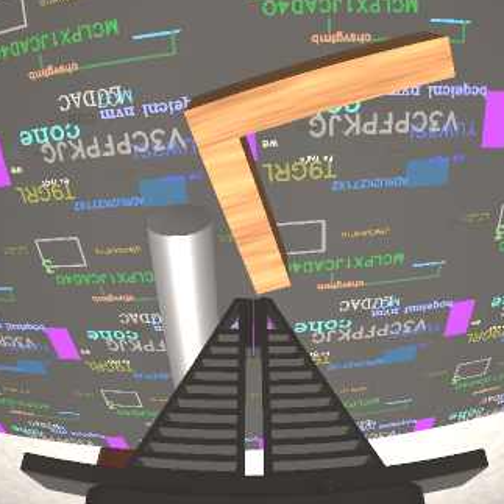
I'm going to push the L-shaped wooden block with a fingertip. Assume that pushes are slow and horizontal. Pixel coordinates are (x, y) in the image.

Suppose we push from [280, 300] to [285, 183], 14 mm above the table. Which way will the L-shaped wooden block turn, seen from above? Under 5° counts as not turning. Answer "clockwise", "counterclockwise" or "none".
none
